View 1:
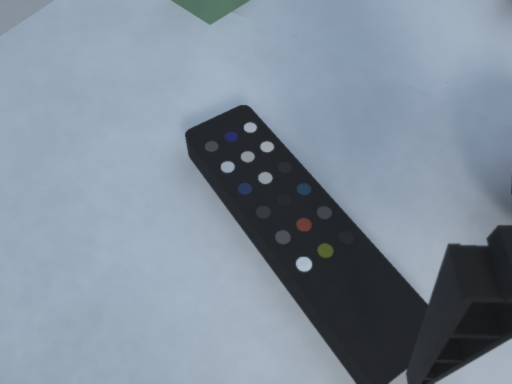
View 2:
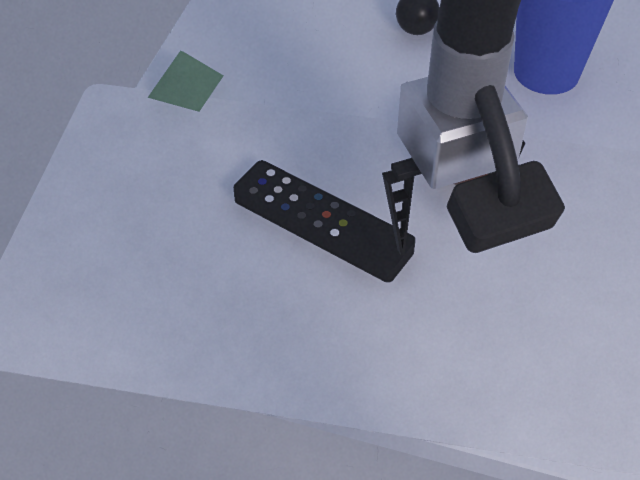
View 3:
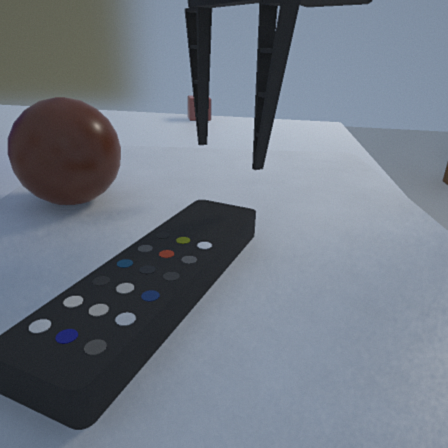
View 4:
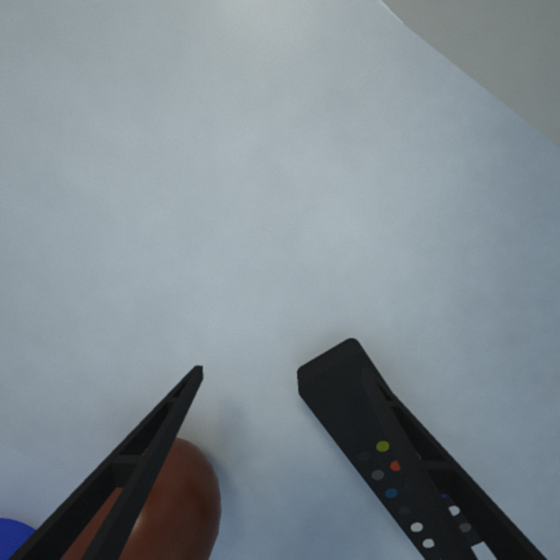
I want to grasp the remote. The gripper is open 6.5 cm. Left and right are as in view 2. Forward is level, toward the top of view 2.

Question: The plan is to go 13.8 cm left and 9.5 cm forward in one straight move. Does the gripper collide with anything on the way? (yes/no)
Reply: no
